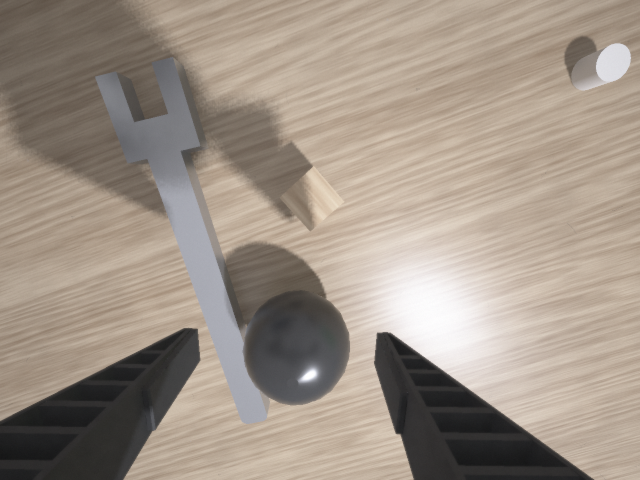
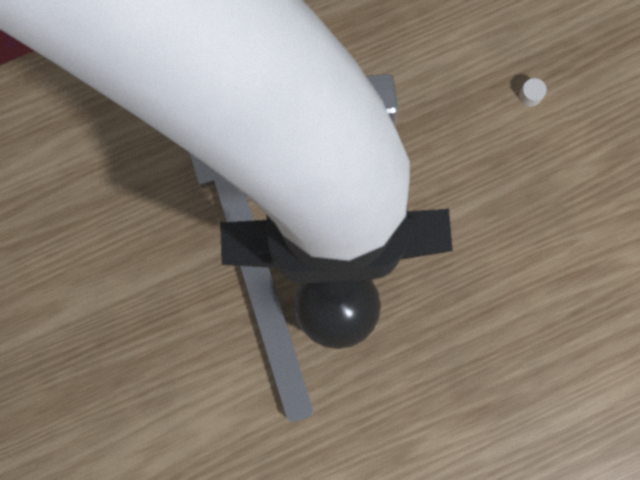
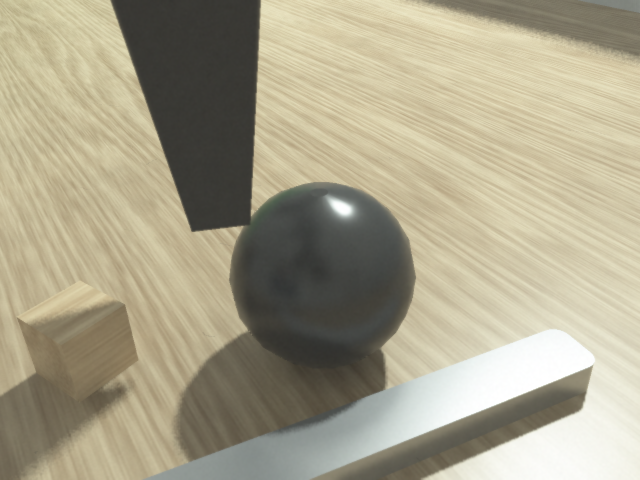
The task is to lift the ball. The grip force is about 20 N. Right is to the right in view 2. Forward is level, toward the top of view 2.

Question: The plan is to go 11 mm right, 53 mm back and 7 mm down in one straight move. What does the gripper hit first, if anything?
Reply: Nothing
